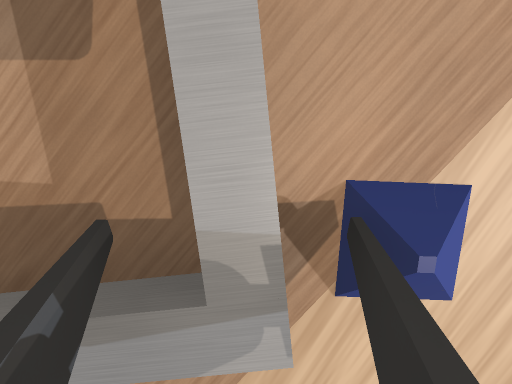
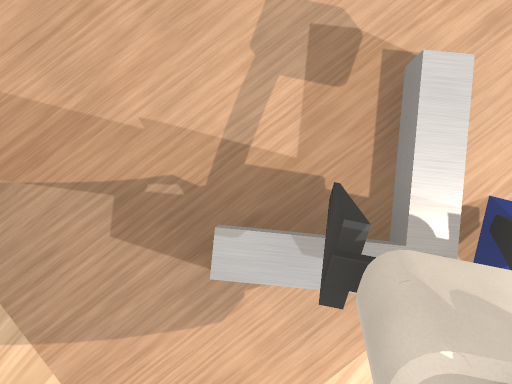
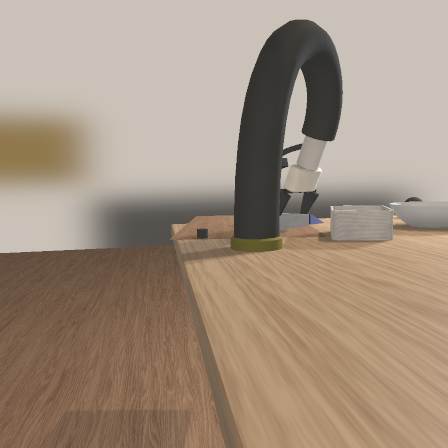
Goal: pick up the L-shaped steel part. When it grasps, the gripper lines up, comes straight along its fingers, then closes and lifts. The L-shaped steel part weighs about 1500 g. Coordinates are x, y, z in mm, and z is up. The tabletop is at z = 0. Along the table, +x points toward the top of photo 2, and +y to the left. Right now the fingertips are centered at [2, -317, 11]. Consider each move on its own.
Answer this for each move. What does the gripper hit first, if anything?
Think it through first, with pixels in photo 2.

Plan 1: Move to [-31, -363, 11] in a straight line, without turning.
Path of the gripper's tip: [414, 206] to [492, 263]
Height above the table: 11 mm to 11 mm
After 7 mm, a finger hits the pyramid at [505, 239].
Answer: The pyramid

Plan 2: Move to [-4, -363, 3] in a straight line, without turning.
Path of the gripper's tip: [414, 206] to [485, 217]
Height above the table: 11 mm to 3 mm
After 6 mm, a finger hits the pyramid at [504, 233].
Answer: The pyramid
